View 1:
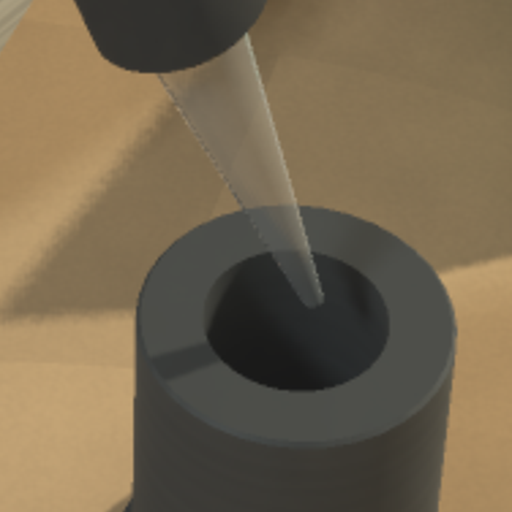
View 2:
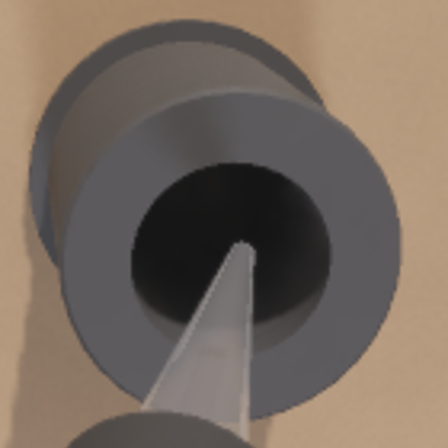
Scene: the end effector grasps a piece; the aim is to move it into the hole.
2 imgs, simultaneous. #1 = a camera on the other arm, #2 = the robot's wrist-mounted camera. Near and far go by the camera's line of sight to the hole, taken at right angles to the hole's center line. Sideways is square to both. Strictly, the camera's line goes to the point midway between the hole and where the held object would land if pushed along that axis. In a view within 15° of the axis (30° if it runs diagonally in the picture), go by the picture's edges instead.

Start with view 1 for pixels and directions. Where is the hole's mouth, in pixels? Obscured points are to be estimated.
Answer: [295, 319]

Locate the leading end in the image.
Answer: [313, 299]

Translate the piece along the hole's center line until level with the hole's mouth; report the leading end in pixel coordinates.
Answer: [312, 316]

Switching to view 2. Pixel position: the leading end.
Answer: [242, 252]

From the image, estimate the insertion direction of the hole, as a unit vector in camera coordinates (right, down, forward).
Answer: [-0.01, -0.34, 0.94]

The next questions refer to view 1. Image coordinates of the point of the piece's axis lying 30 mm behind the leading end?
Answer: [203, 58]

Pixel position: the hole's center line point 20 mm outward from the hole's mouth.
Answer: [305, 164]

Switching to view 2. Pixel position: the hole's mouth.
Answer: [230, 262]

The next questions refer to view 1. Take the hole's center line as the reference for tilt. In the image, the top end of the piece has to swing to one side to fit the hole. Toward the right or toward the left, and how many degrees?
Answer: Toward the right, 20°

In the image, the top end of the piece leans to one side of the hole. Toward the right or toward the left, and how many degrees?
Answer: Toward the left, 20°

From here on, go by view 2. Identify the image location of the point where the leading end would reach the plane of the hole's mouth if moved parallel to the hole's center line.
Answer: [238, 246]

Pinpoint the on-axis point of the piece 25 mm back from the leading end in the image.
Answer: [194, 419]

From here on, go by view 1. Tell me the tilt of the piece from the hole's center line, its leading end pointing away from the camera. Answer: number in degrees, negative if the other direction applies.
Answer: -2

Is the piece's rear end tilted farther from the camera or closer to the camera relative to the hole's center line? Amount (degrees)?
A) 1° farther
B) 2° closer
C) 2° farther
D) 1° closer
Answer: C

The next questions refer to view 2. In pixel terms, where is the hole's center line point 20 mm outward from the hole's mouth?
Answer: [269, 330]

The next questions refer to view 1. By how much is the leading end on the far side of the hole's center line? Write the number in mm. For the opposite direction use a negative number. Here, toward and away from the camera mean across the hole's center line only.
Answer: 0.5

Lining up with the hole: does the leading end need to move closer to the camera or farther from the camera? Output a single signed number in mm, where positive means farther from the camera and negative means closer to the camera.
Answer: -0.5

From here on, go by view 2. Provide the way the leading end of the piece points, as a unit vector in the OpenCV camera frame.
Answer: [0.24, -0.54, 0.80]

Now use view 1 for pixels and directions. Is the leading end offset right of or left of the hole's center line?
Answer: Right

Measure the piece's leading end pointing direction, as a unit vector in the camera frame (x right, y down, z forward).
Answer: [0.37, 0.75, 0.55]

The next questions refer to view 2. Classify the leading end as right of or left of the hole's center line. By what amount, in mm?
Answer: Right, 1.2 mm
